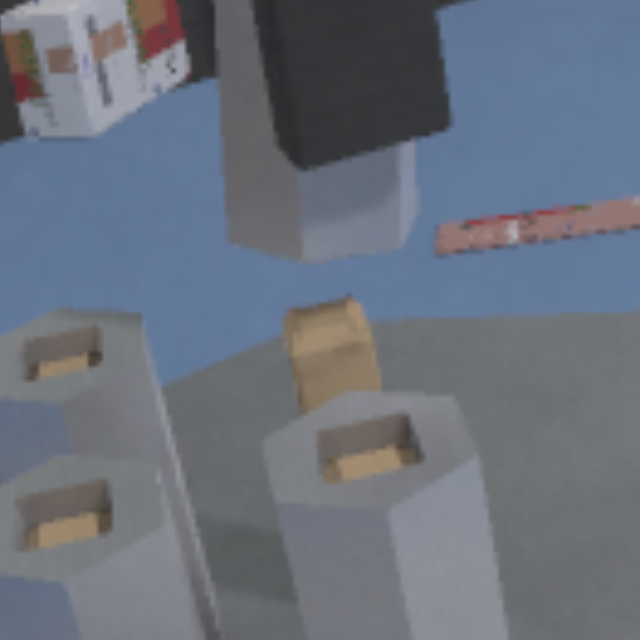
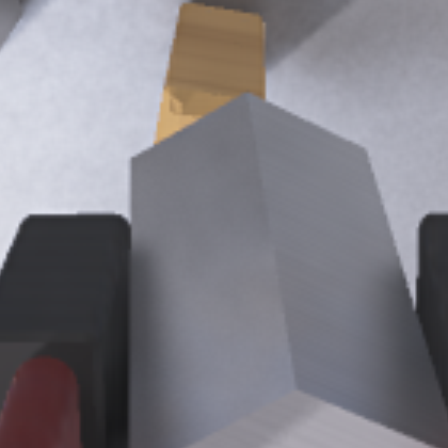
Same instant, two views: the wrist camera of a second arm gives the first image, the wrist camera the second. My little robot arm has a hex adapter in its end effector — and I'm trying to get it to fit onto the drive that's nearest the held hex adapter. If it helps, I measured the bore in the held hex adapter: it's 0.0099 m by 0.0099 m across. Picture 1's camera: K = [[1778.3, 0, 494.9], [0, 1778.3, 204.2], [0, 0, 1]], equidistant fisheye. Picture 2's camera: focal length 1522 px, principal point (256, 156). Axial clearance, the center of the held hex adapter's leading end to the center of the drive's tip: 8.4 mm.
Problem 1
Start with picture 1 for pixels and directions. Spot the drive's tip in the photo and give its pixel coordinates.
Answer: (323, 314)
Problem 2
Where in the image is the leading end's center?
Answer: (324, 230)
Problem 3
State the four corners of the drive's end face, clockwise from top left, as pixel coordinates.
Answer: (285, 306), (351, 292), (361, 322), (294, 337)
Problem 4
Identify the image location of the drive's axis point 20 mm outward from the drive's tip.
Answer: (292, 155)
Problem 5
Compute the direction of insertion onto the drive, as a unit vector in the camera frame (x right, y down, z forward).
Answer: [0.13, 0.90, 0.43]
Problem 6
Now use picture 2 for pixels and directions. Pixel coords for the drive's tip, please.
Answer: (206, 149)
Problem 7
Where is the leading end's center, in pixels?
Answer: (248, 212)
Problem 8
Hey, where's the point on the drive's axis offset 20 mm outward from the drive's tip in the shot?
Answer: (199, 228)
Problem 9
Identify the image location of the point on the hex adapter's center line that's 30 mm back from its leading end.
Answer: (279, 427)
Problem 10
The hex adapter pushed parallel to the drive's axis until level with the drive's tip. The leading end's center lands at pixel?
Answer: (248, 180)
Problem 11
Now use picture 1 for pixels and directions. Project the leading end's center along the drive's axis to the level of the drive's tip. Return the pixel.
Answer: (336, 294)
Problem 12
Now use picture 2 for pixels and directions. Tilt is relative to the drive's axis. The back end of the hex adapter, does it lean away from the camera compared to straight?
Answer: Yes
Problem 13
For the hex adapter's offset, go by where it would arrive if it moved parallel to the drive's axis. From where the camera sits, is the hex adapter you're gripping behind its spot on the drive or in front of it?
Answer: Behind
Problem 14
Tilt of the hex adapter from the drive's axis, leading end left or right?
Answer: left
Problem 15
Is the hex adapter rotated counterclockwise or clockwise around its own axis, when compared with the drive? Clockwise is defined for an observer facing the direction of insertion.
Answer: clockwise
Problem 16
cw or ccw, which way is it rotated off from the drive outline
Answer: cw
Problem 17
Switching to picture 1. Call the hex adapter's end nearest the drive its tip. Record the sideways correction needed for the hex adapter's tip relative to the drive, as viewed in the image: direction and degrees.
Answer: Right, 8°
